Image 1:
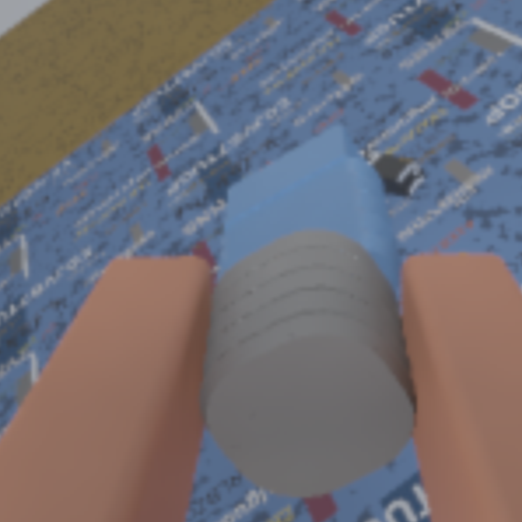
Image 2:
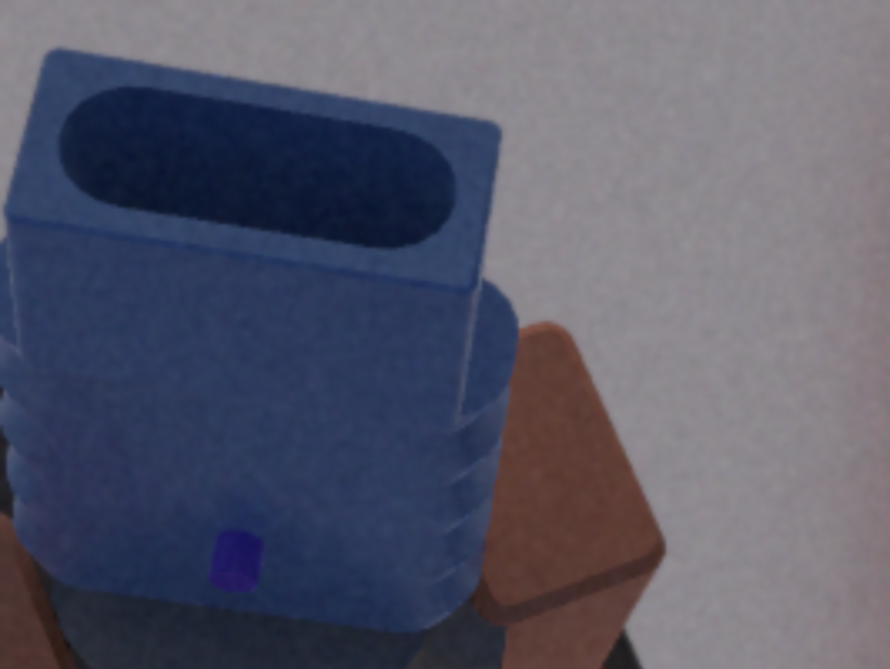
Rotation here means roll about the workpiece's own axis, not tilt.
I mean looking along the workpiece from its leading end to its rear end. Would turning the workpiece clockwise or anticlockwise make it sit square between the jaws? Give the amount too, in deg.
31° anticlockwise
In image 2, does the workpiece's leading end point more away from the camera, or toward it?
toward
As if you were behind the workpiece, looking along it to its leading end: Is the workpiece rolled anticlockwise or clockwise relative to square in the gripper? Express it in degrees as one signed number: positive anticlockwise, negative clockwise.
31
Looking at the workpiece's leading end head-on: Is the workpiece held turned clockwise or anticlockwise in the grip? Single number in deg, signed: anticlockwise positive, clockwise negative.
-31
